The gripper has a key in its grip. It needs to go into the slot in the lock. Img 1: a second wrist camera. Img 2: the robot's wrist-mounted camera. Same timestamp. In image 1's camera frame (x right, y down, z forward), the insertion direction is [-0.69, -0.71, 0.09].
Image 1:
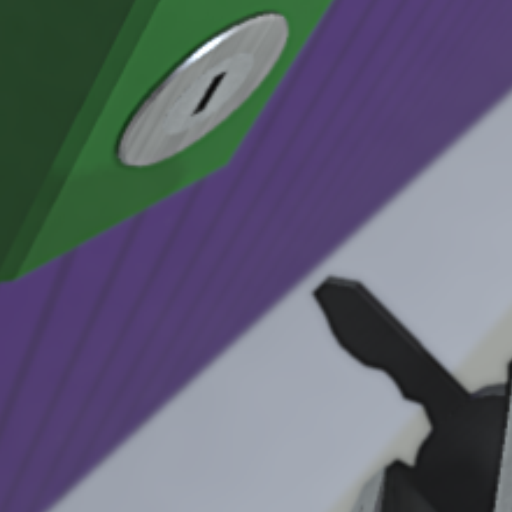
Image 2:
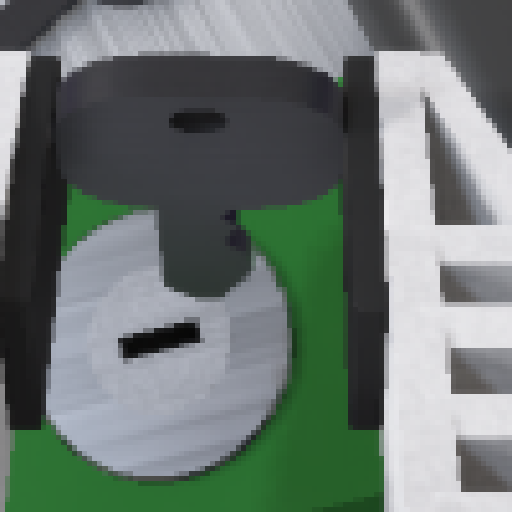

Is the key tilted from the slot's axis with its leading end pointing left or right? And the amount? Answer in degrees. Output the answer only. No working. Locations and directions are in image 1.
left, 1°
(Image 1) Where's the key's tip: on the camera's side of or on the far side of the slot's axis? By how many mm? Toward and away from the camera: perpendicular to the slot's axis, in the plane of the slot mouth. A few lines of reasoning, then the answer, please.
Leading end at [319, 283], slot at [208, 93]
Gap along the axis ≈ 24.3 mm
Pushed straight in, it lands at [178, 132]
Its miss has a component of 9.1 px away from the camera
Scale that way ≈ 2.63 px/mm
Offset = 9.1 / 2.63 = 3.5 mm
So: far side, 3.5 mm
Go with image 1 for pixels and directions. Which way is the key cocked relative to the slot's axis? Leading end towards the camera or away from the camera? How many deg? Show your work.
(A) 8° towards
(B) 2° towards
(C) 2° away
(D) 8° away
If it were straight, the key would be seen about 82° from end-on
It's seen about 90° from end-on
Its back end leans 90 - 82 = 8° away from the camera, so its leading end points towards the camera
So: A
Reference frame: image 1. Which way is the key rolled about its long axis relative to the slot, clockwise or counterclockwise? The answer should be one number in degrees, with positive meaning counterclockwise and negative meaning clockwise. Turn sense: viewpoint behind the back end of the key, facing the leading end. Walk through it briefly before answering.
Across its leading end, its midline runs from [313, 289] to [325, 278]
Matched to the slot, that would run from [315, 287] to [324, 279]
So it's rolled about 13° clockwise
So: -13
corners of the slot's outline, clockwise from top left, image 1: [214, 76], [227, 69], [203, 110], [190, 116]
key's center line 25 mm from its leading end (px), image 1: [471, 437]
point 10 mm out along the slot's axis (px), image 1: [267, 156]
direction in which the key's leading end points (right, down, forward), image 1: [-0.70, -0.72, -0.05]
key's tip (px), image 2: [209, 287]
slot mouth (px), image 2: [159, 339]
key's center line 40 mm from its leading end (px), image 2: [198, 81]
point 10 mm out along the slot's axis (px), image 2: [148, 318]
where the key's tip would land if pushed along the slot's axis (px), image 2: [231, 342]
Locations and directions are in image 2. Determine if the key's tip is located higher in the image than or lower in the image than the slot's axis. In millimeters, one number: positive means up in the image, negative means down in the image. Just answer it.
-0.3
